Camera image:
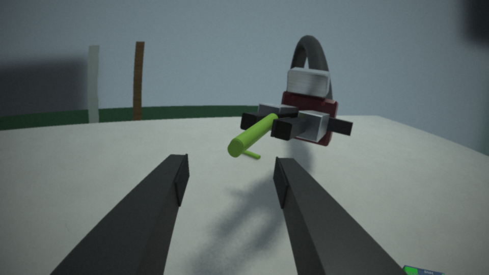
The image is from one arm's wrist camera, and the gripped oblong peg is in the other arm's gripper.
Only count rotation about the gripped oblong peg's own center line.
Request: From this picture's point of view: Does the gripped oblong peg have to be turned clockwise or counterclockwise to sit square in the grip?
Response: counterclockwise
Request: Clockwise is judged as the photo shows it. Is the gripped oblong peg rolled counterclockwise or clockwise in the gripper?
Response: clockwise
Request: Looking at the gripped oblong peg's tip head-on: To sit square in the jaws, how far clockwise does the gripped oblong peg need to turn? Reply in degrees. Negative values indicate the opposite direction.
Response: -28
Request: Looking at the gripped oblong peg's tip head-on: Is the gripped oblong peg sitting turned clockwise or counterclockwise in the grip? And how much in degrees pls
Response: clockwise, 28°
